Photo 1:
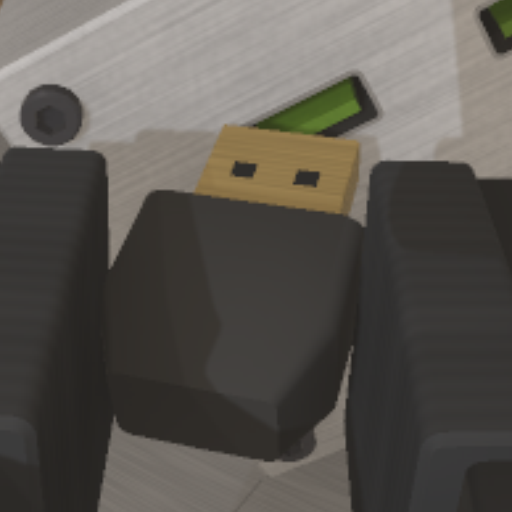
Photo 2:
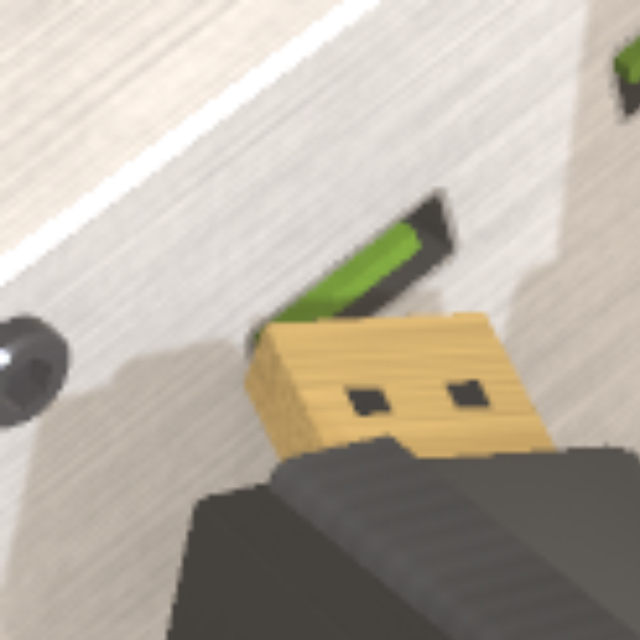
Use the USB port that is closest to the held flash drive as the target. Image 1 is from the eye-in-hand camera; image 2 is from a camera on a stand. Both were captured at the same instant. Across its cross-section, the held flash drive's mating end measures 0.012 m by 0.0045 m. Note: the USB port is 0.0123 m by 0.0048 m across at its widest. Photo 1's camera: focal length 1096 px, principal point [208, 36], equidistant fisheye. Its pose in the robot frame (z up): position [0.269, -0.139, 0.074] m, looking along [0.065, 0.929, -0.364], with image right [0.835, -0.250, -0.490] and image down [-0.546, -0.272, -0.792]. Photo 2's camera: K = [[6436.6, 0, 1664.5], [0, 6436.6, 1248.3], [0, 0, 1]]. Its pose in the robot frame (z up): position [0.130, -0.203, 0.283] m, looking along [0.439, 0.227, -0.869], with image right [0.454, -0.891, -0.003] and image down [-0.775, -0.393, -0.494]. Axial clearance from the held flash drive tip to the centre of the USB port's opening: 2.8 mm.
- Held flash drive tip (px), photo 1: [291, 150]
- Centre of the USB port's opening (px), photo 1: [306, 125]
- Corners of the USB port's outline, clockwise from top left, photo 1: [231, 134], [356, 72], [380, 115], [257, 175]
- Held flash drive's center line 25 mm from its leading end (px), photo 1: [210, 374]
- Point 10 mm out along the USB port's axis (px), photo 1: [317, 185]
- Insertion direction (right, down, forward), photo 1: [-0.01, -0.41, 0.91]
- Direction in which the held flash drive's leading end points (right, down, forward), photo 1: [0.28, -0.55, 0.78]
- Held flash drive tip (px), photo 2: [363, 346]
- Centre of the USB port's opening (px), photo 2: [352, 293]
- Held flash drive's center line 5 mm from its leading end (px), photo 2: [401, 419]
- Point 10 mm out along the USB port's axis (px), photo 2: [487, 403]
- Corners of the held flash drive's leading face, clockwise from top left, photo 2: [263, 320], [486, 308], [461, 371], [239, 385]
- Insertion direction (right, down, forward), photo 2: [-0.73, -0.59, 0.34]
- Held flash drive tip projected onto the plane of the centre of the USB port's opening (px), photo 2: [326, 316]
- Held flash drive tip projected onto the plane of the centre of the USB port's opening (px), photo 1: [289, 135]
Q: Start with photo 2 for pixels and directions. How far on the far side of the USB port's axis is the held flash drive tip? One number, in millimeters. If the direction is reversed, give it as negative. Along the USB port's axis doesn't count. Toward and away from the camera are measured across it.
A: 0
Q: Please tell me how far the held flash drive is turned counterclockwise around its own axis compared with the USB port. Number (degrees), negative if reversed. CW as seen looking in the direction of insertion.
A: -27
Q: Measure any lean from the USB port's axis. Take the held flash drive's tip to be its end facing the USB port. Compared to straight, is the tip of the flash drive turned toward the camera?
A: No
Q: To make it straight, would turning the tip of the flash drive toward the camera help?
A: Yes
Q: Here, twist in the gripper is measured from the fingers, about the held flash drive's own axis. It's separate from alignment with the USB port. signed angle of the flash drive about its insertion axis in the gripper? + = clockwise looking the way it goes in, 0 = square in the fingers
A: -5°
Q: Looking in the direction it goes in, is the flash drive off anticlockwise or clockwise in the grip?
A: anticlockwise
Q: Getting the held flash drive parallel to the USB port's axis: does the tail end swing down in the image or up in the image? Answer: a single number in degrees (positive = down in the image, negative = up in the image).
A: -19
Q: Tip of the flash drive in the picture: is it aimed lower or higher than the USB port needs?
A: higher
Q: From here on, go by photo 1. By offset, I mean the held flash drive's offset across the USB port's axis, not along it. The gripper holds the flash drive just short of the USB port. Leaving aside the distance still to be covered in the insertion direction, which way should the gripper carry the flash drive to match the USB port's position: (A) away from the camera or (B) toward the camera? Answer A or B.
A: B
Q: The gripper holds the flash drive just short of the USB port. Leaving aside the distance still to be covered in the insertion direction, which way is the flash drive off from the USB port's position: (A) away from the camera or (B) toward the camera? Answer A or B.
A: A
